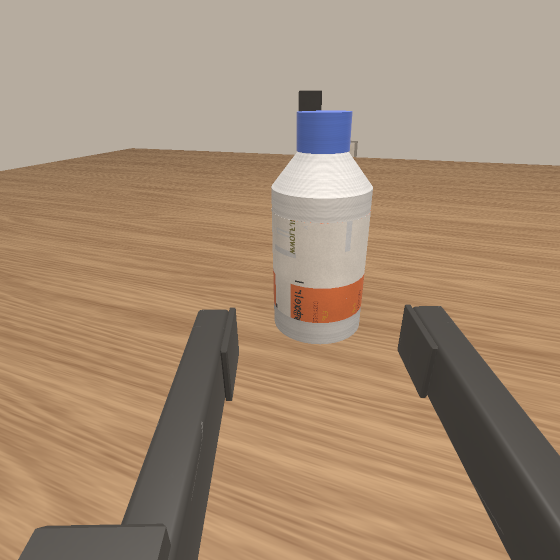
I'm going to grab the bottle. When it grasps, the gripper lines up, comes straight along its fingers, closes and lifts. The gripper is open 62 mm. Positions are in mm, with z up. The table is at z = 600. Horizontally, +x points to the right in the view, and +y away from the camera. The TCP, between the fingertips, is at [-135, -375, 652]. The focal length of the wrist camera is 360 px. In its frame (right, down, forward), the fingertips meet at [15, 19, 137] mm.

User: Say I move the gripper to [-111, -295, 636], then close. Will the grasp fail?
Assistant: Yes.
